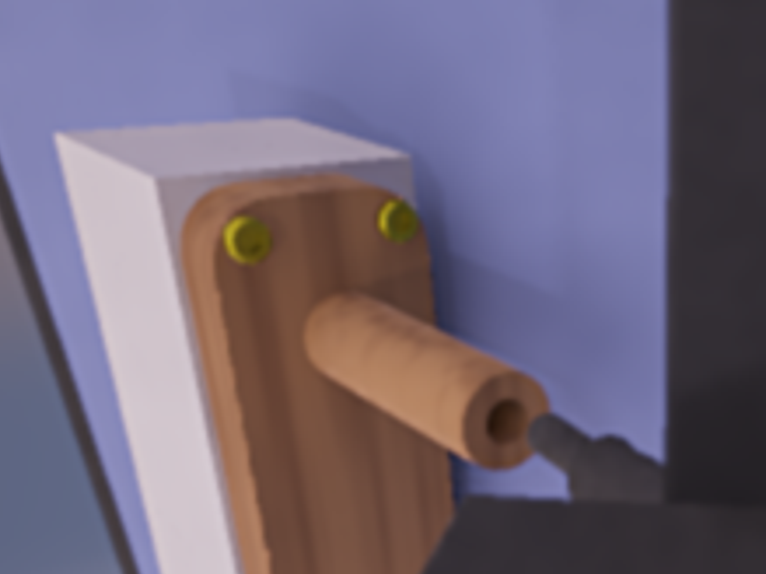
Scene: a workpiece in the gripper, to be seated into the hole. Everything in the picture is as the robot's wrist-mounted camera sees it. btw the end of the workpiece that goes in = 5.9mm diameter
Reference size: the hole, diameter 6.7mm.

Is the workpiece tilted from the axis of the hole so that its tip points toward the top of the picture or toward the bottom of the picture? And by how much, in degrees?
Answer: Up, 4°
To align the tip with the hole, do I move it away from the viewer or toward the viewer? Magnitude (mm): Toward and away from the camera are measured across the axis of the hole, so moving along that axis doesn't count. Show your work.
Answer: Tip at (545, 433), hole at (507, 422)
Gap along the axis ≈ 7.5 mm
Pushed straight in, it lands at (514, 416)
Its miss has a component of 3.4 px away from the viewer
Scale that way ≈ 6.04 px/mm
Offset = 3.4 / 6.04 = 0.6 mm
So: Toward, 0.6 mm
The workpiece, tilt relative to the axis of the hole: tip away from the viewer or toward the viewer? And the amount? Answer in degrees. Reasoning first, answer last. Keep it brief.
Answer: If it were straight, the workpiece would be seen about 40° from end-on
It's seen about 34° from end-on
Its rear end leans 40 - 34 = 6° toward the viewer, so its tip points away from the viewer
So: Away, 6°
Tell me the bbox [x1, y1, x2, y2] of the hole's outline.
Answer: [485, 398, 528, 445]
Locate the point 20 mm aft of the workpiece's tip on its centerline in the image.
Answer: (624, 489)
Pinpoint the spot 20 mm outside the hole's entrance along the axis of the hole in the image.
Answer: (596, 470)
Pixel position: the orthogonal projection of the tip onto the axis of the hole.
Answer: (538, 439)
